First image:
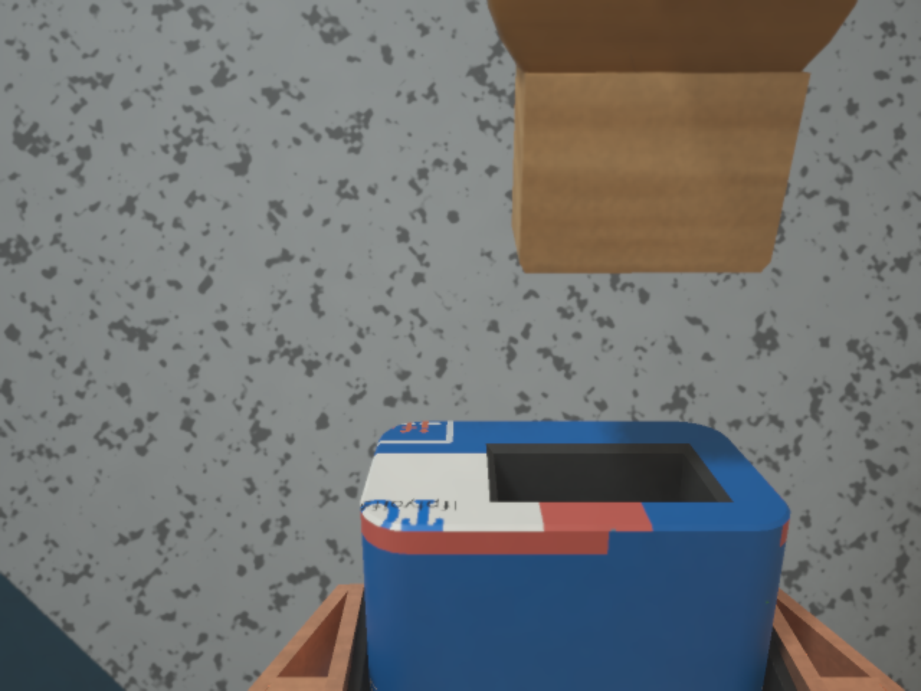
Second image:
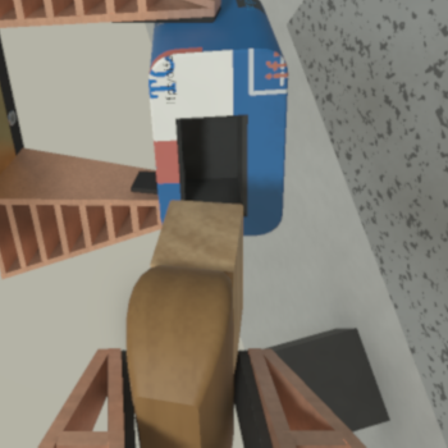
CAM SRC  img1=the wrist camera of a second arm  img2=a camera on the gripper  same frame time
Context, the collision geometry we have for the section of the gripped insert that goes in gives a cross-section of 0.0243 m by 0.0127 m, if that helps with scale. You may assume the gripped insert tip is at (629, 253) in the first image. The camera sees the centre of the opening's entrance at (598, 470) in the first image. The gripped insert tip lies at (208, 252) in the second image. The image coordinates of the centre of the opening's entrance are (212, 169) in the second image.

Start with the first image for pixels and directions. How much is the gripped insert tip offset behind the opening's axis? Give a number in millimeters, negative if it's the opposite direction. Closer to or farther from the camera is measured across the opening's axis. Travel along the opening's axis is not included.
-1.8
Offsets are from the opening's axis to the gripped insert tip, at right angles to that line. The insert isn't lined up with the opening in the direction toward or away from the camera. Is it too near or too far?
Too near
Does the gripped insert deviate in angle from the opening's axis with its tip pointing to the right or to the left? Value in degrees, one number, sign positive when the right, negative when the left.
-2
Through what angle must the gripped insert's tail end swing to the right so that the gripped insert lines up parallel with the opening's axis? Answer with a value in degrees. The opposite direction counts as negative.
-2
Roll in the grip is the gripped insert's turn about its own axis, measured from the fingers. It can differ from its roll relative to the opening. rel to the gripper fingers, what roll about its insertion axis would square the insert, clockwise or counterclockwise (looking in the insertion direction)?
clockwise
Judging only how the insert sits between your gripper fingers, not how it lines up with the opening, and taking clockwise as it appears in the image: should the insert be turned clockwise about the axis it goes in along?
Yes
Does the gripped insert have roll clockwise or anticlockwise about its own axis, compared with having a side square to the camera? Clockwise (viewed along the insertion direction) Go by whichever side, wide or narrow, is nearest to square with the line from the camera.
Anticlockwise
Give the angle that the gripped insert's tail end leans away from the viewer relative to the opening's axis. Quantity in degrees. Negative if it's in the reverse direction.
-10
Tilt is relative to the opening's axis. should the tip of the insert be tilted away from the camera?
no
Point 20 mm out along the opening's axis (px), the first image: (609, 309)
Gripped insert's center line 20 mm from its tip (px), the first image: (652, 46)
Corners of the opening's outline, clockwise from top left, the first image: (493, 446), (684, 446), (721, 497), (498, 497)
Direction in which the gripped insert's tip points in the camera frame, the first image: [0.00, 0.89, 0.45]
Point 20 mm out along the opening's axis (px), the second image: (218, 224)
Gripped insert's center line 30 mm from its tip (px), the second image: (181, 386)
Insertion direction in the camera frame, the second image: [0.10, -0.51, 0.85]
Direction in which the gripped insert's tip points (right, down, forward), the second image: [0.27, -0.51, 0.82]
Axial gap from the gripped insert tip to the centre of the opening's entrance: 26.6 mm
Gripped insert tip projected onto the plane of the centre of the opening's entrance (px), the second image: (203, 174)
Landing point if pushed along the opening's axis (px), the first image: (613, 478)
